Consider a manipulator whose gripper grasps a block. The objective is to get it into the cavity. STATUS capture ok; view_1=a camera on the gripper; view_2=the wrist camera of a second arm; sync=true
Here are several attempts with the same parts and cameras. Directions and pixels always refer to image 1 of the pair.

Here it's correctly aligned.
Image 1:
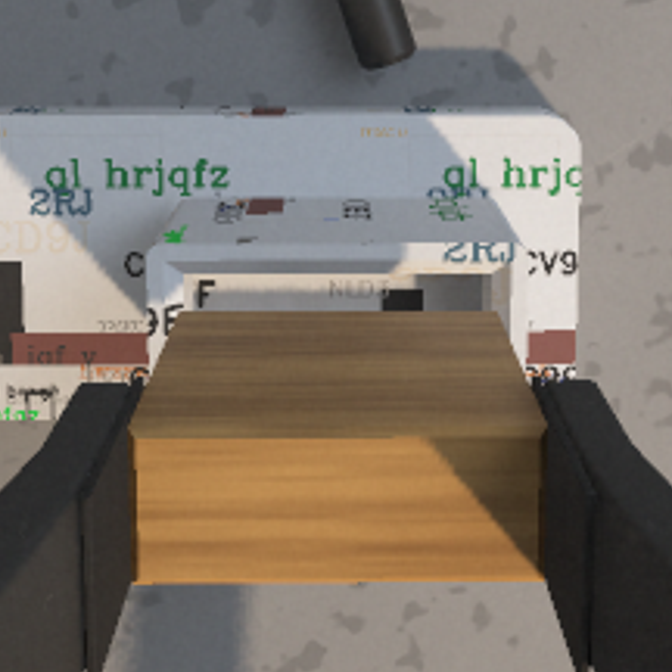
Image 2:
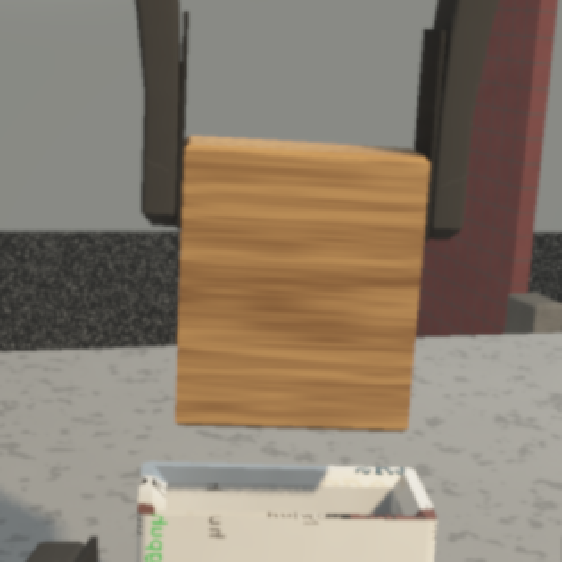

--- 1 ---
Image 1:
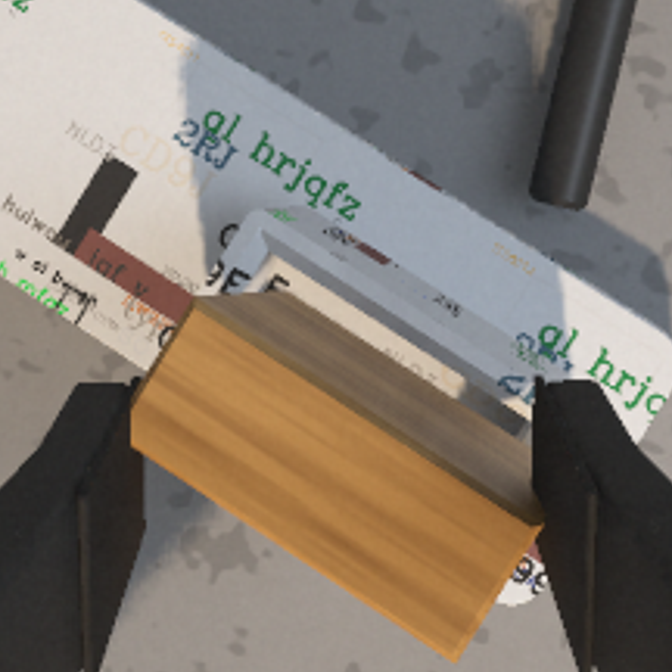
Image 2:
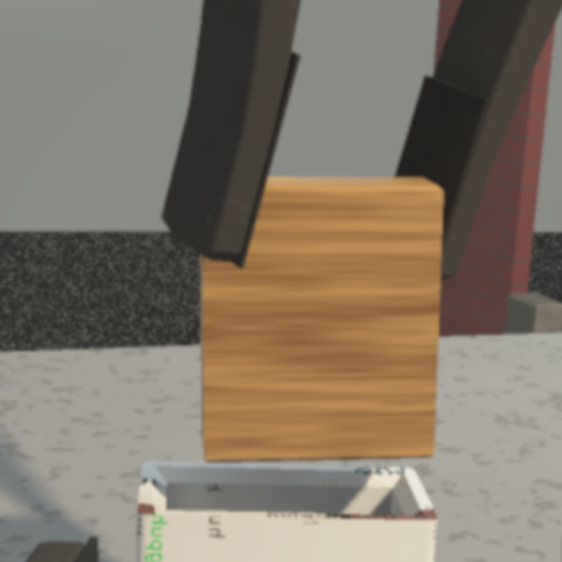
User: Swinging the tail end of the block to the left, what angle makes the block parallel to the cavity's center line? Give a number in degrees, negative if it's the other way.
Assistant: -1

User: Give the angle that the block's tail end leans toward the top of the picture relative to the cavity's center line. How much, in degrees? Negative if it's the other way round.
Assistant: 3

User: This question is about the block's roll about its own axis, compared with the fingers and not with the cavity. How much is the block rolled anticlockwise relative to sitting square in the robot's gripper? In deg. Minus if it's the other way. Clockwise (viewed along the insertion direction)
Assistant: -32

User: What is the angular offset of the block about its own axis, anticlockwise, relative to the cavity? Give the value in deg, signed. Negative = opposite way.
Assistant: 1

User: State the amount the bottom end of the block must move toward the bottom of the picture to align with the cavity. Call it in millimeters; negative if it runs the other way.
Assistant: -2.5

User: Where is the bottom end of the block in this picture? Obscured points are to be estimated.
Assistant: (386, 427)
